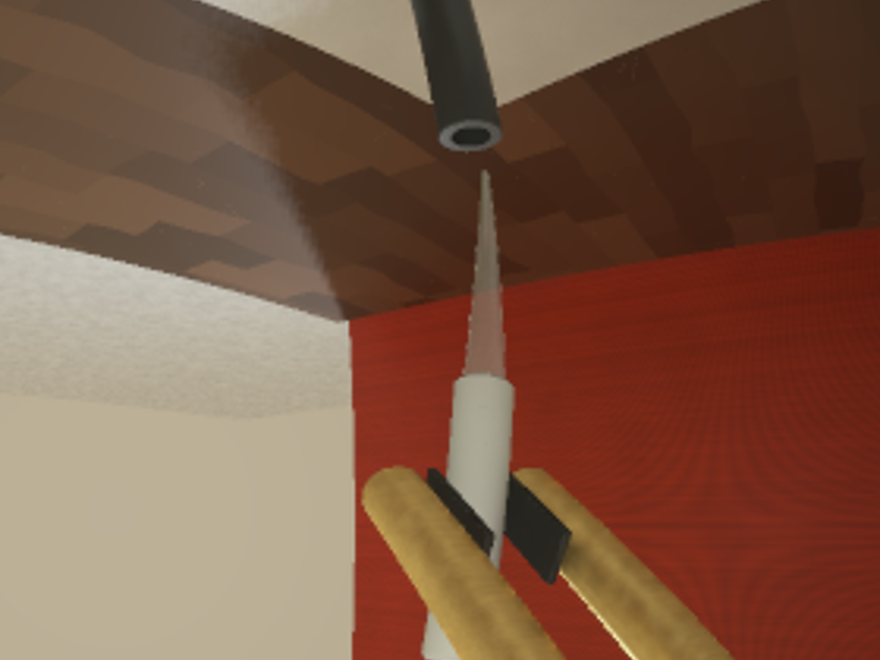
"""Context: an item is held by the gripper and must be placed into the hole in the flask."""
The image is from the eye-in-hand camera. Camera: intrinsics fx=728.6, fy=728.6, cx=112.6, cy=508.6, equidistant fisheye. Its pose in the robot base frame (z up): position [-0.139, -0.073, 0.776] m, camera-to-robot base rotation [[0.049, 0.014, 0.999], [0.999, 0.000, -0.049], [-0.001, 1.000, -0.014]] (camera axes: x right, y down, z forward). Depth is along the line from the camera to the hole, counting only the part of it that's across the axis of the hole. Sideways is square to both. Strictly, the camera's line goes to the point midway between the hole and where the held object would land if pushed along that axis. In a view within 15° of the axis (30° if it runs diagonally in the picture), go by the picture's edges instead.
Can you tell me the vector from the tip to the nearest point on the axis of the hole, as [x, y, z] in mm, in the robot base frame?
[2.4, -0.8, 0.0]
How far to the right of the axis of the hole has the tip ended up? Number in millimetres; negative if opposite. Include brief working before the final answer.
Tip at (485, 172), hole at (471, 136)
Gap along the axis ≈ 10.7 mm
Pushed straight in, it lands at (477, 132)
Its miss has a component of 7.6 px right
Scale that way ≈ 4.15 px/mm
Offset = 7.6 / 4.15 = 1.8 mm
Answer: 1.8
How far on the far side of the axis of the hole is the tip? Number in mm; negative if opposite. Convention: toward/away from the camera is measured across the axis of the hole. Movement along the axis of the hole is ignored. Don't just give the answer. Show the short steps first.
Tip at (485, 172), hole at (471, 136)
Gap along the axis ≈ 10.7 mm
Pushed straight in, it lands at (477, 132)
Its miss has a component of 3.6 px to the near side
Scale that way ≈ 2.05 px/mm
Offset = 3.6 / 2.05 = 1.8 mm
Answer: -1.8
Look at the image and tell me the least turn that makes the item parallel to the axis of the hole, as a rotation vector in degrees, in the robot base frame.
[-11, 8, 0]
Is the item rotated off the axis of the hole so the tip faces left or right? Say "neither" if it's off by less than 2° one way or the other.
right
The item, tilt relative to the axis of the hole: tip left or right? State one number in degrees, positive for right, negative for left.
6
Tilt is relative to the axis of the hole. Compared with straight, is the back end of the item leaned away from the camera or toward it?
Toward the camera
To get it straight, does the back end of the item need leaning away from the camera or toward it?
Away from the camera
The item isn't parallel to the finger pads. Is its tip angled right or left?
right
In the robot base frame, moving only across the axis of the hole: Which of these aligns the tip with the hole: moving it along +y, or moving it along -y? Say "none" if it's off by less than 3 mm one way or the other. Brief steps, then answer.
Move right ≈ -1.8 mm, along [-0.48, 0.88, 0.00]
Move to the far side ≈ 1.8 mm, along [0.88, 0.48, 0.00]
y: -1.8 × 0.88 + 1.8 × 0.48 = -0.7 mm
Answer: none
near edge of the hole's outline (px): (469, 127)
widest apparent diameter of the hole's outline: 40 px
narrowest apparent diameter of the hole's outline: 20 px
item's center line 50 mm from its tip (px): (484, 373)
